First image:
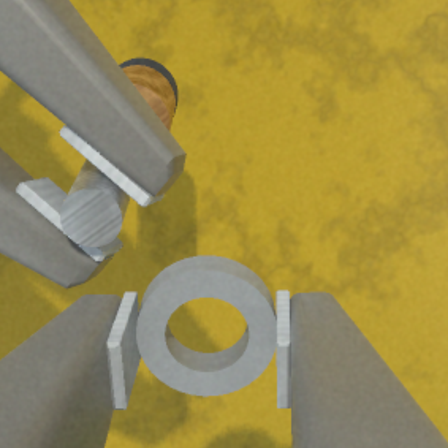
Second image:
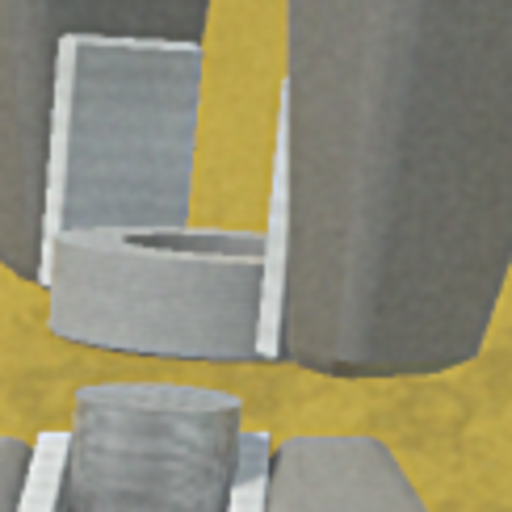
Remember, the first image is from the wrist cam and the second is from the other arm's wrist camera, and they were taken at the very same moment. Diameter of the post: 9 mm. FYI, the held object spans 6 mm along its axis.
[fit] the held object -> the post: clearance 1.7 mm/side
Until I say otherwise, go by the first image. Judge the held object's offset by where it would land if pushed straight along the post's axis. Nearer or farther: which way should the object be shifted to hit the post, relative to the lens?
Nearer
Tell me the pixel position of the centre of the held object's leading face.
(207, 317)
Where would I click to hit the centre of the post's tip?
(91, 218)
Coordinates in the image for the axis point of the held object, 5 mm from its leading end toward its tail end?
(207, 332)
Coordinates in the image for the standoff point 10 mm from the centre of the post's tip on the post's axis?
(80, 243)
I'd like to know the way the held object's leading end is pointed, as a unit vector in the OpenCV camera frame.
[-0.04, -0.42, 0.91]
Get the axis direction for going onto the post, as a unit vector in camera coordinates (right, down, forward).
[-0.04, -0.42, 0.91]
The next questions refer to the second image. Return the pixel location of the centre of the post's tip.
(159, 397)
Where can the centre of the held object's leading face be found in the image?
(213, 338)
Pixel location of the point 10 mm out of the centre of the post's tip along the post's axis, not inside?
(168, 212)
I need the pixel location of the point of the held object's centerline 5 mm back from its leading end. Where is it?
(217, 260)
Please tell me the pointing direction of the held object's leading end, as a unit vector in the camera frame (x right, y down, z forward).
[-0.06, 0.98, 0.18]
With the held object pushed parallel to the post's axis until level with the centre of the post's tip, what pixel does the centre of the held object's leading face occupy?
(213, 341)
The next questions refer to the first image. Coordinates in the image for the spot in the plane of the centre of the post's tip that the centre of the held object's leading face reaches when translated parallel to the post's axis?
(207, 317)
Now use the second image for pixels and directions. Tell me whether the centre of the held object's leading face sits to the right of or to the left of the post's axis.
right
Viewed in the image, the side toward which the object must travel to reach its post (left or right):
Left
